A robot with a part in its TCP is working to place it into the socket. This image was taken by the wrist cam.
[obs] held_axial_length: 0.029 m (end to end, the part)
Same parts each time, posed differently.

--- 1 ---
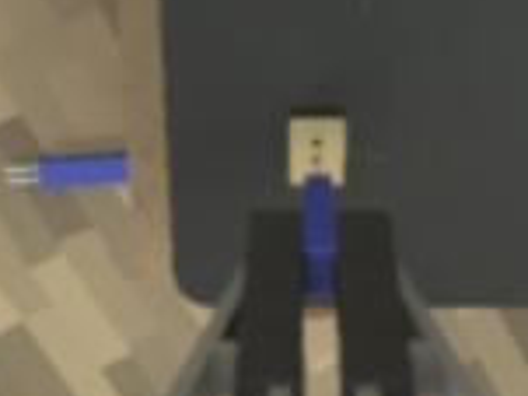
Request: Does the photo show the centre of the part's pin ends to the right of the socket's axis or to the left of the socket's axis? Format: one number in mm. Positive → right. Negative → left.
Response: 0.0
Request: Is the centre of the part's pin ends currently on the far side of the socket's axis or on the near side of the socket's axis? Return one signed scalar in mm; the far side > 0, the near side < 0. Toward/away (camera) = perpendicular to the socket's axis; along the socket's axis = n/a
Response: 0.0
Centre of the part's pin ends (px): [317, 171]
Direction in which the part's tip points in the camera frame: [0.01, -0.42, 0.91]

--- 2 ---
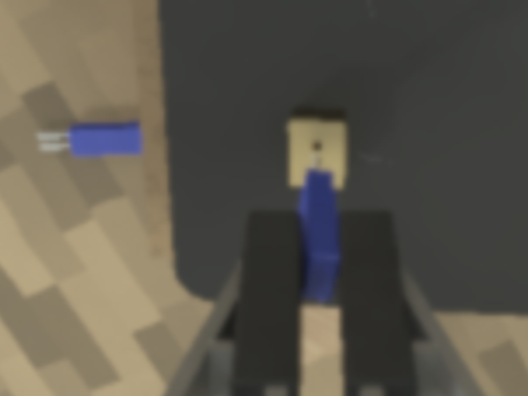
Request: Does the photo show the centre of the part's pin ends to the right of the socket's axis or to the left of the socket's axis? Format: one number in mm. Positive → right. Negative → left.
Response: -0.1
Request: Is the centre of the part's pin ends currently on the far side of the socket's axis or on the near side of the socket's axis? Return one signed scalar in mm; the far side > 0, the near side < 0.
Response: +0.1
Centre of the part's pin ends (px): [314, 163]
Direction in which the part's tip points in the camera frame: [-0.01, -0.48, 0.88]

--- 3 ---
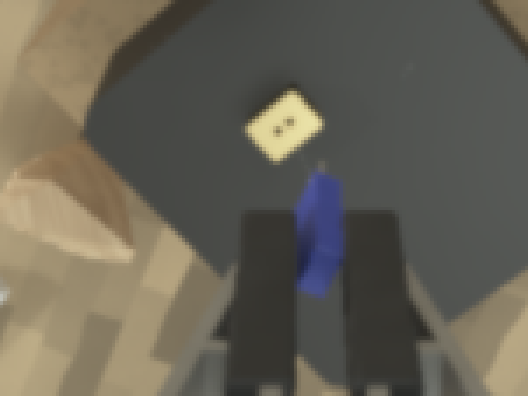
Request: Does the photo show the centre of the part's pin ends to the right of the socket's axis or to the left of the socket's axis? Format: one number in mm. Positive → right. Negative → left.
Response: +4.9
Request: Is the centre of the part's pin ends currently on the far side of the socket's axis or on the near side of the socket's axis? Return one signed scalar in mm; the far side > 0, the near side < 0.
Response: -5.2
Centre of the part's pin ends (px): [317, 171]
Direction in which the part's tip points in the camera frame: [0.01, -0.42, 0.91]

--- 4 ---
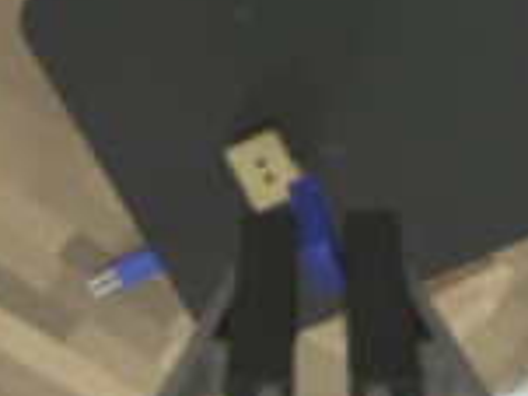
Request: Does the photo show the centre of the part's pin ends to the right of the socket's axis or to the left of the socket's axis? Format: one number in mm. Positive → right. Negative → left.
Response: +5.0
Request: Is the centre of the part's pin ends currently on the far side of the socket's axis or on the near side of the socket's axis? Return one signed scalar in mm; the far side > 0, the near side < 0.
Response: -0.4
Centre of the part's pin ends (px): [301, 176]
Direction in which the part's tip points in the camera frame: [-0.09, -0.39, 0.92]
